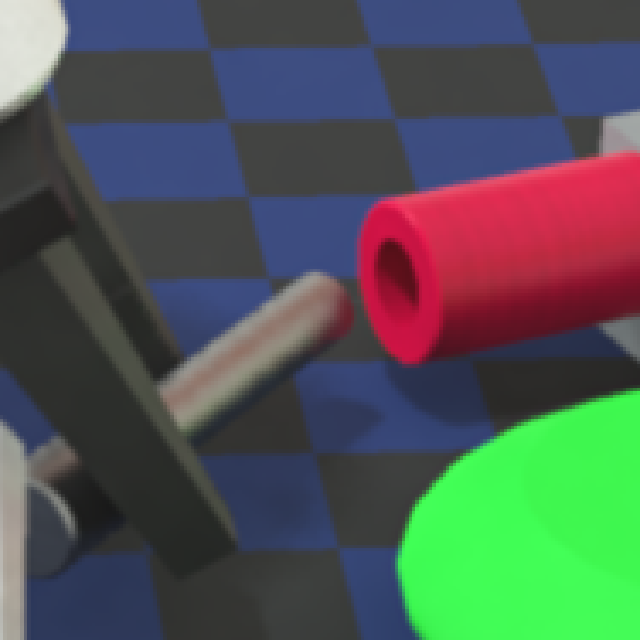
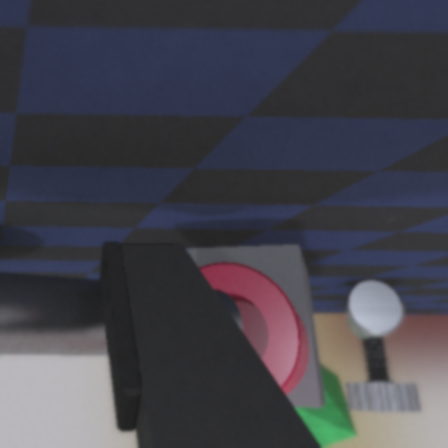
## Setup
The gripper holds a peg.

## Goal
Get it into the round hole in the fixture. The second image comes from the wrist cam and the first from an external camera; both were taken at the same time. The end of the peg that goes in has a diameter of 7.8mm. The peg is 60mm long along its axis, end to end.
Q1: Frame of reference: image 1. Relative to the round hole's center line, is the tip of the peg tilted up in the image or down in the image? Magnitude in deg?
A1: Up, 15°
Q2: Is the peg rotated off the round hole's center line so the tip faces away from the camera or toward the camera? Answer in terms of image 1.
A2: Away
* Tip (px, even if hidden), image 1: [325, 305]
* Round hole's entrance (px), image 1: [396, 283]
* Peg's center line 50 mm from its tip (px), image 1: [76, 491]
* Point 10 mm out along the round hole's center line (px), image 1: [314, 301]
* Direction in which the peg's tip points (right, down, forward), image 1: [0.52, -0.45, 0.73]
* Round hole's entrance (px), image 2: [229, 331]
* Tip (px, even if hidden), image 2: [219, 322]
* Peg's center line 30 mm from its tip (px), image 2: [35, 314]
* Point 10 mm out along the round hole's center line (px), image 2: [220, 327]
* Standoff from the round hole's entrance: 8.8 mm
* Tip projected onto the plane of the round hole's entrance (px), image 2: [227, 326]
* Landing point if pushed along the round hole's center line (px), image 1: [397, 289]
